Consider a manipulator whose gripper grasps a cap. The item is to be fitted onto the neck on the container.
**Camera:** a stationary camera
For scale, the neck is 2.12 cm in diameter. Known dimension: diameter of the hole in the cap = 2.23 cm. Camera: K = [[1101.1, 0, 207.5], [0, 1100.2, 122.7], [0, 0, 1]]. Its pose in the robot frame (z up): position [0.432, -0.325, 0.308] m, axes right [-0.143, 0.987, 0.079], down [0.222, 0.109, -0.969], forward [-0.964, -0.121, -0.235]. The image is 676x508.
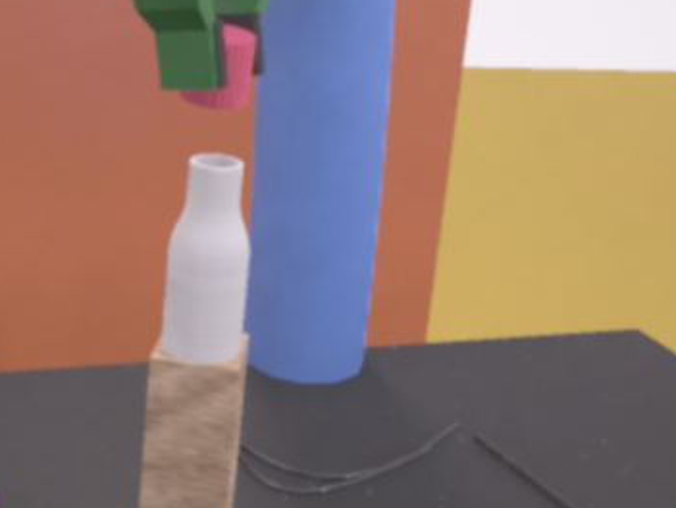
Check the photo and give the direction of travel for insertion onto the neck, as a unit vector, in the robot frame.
[0.00, 0.00, -1.00]

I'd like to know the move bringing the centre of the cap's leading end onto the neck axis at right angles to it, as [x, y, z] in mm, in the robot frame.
[-12.8, 1.8, 0.0]

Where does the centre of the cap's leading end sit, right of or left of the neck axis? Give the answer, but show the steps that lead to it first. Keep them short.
Bottom at (213, 97), neck at (216, 161)
Gap along the axis ≈ 28.4 mm
Pushed straight on, it lands at (207, 169)
Its miss has a component of 8.4 px left
Scale that way ≈ 2.57 px/mm
Offset = 8.4 / 2.57 = 3.3 mm
Final answer: Left

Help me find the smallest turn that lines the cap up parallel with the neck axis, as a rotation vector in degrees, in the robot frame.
[3, -7, 0]

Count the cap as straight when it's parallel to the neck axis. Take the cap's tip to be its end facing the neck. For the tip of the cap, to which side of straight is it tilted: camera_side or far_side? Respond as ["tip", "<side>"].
["tip", "far_side"]

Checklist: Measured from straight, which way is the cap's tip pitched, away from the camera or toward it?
The tip is pitched 7° away from the camera.

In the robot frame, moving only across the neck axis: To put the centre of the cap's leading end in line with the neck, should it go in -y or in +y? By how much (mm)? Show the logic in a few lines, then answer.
Move right ≈ 3.3 mm, along [-0.12, 0.99, 0.00]
Move away from the camera ≈ 12.5 mm, along [-0.99, -0.12, 0.00]
y: 3.3 × 0.99 + 12.5 × -0.12 = 1.8 mm
Final answer: +y, 1.8 mm

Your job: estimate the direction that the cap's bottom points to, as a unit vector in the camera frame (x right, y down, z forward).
[-0.11, 0.93, 0.35]

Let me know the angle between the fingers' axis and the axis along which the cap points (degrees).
16°

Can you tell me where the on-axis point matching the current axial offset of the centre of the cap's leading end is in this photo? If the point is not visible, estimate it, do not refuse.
(222, 91)
